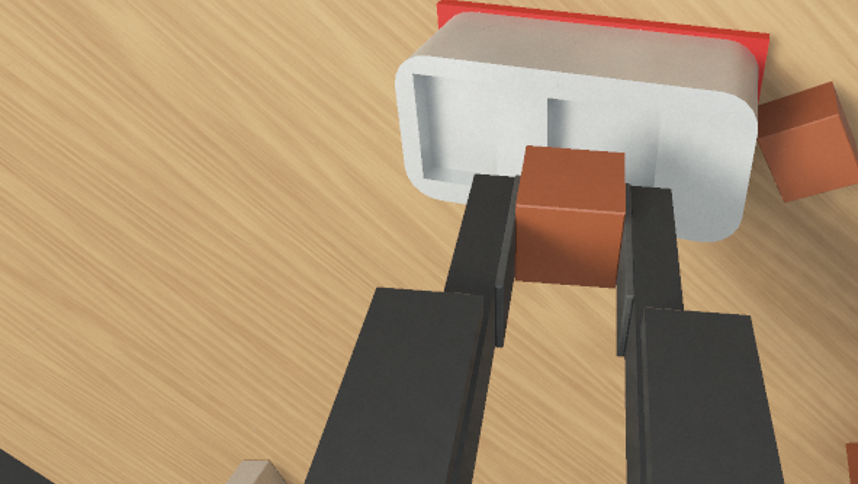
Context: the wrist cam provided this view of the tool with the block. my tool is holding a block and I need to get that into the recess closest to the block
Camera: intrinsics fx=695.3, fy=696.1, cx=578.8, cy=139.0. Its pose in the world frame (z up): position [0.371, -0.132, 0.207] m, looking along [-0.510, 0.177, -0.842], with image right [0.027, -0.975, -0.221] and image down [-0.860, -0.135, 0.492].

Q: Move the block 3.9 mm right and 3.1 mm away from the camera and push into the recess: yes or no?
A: No. Tilt the block's tail end 11 deg left, pivoting on its leading end. Twist it 3 deg counterclockwise, as seen from its tail end. Then make that move, and guide it straight in.
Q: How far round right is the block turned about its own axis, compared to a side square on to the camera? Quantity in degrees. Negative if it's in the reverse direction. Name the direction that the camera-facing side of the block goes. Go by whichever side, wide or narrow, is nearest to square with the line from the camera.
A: 0
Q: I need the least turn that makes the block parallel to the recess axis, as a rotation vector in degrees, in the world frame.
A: [-11, 5, 0]
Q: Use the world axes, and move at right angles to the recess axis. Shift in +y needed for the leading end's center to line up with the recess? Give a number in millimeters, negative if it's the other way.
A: -2.9
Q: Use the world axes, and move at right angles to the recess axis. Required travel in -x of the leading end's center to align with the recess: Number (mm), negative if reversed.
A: 4.1
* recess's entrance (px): [601, 154]
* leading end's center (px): [572, 186]
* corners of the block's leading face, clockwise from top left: [526, 144], [624, 151], [615, 224], [524, 218]
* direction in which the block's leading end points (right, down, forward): [0.04, -0.58, 0.81]
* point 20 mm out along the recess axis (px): [586, 193]
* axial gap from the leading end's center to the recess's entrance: 23.4 mm
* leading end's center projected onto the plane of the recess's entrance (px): [591, 140]
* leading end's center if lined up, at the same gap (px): [583, 201]
